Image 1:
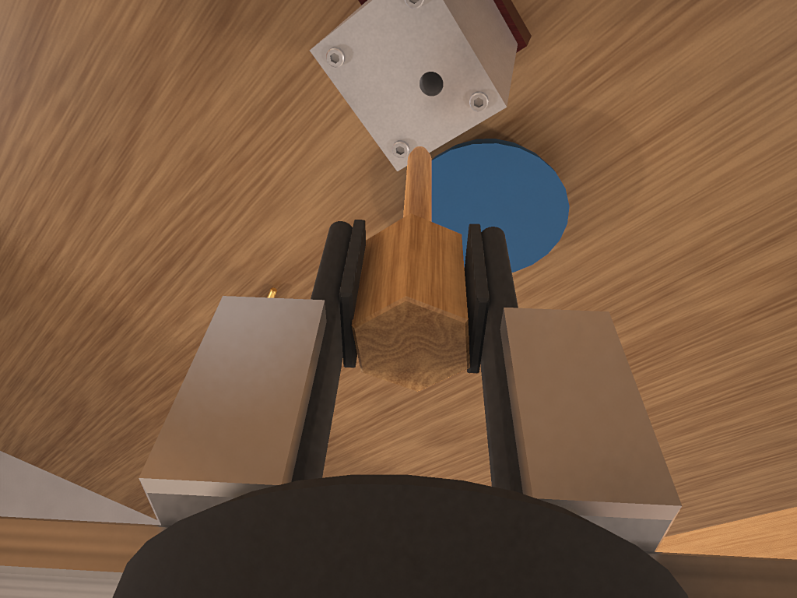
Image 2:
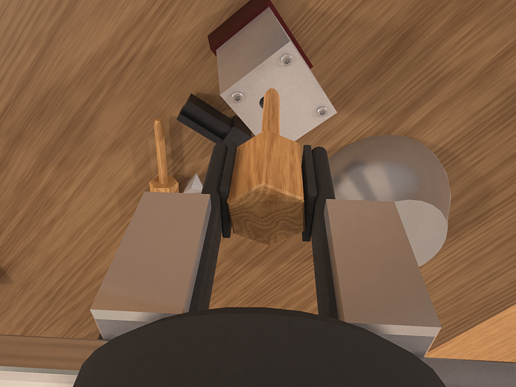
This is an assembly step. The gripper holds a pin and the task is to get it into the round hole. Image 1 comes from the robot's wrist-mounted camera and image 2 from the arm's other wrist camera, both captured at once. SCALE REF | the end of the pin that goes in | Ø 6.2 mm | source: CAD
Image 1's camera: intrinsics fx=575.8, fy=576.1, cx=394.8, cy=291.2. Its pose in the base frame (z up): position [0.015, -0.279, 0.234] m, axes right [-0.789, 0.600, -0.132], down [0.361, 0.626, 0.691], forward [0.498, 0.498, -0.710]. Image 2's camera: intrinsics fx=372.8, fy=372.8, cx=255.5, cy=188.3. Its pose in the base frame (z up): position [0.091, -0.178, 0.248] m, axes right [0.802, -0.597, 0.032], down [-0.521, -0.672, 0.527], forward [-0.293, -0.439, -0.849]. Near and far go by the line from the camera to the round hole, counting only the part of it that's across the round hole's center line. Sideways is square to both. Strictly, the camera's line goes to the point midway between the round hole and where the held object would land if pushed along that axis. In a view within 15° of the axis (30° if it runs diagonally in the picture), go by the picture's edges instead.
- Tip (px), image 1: (419, 153)
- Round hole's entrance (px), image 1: (431, 84)
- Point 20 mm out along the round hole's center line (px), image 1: (418, 110)
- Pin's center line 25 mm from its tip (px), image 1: (418, 200)
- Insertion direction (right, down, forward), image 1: [0.21, -0.60, 0.77]
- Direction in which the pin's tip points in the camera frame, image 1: [0.05, -0.61, 0.79]
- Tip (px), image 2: (271, 93)
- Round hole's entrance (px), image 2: (266, 102)
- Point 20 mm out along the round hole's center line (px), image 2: (272, 123)
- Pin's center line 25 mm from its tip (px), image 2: (270, 122)
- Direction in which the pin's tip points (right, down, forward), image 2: [0.05, -0.61, 0.79]
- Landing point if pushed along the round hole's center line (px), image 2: (266, 76)
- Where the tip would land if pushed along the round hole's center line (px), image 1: (430, 127)

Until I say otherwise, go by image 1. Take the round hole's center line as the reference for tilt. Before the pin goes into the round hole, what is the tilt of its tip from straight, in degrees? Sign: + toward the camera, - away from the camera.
-4°

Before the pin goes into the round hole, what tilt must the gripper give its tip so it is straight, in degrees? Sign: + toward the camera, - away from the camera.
+4°

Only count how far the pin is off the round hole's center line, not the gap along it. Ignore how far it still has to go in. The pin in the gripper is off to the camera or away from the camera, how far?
Away from the camera, 11.4 mm.

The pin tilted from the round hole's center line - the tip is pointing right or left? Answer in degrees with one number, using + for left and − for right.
9

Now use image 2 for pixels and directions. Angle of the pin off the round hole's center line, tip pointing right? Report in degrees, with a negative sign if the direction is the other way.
9

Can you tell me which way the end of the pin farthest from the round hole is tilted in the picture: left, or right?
Left
